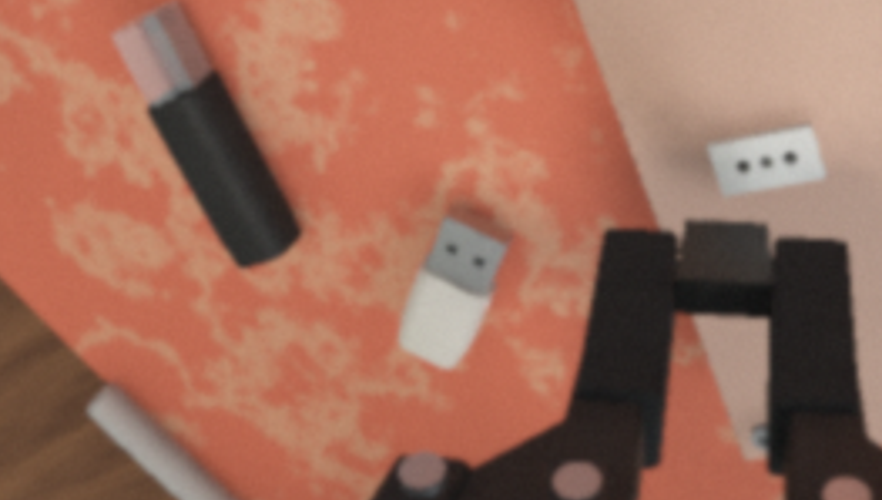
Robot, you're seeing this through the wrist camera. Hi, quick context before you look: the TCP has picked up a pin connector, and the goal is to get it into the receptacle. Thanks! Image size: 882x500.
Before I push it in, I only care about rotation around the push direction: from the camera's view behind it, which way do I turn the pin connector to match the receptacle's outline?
Counterclockwise
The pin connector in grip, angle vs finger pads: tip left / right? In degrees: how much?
0 degrees
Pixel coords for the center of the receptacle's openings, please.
(766, 162)
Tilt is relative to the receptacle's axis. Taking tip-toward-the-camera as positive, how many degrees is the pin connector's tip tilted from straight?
-17 degrees
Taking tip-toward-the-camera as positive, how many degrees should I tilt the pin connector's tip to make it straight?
17 degrees
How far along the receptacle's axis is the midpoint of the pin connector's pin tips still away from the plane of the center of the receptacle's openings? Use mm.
3.3 mm
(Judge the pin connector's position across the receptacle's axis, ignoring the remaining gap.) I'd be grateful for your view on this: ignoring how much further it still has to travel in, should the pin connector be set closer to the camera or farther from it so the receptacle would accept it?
closer
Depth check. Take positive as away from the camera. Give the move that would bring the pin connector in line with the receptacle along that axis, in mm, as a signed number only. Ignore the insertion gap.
-9.7
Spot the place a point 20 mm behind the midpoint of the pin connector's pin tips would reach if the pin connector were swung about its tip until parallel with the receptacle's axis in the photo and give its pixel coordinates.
(704, 302)
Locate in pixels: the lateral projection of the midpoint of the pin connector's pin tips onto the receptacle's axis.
(763, 173)
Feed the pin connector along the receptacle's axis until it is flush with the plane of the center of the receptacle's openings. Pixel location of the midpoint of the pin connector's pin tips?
(729, 212)
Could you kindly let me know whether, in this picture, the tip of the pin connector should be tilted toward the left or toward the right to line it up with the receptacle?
The tip should be tilted toward the right.
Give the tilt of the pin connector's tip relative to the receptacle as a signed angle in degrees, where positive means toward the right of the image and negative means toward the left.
-4°
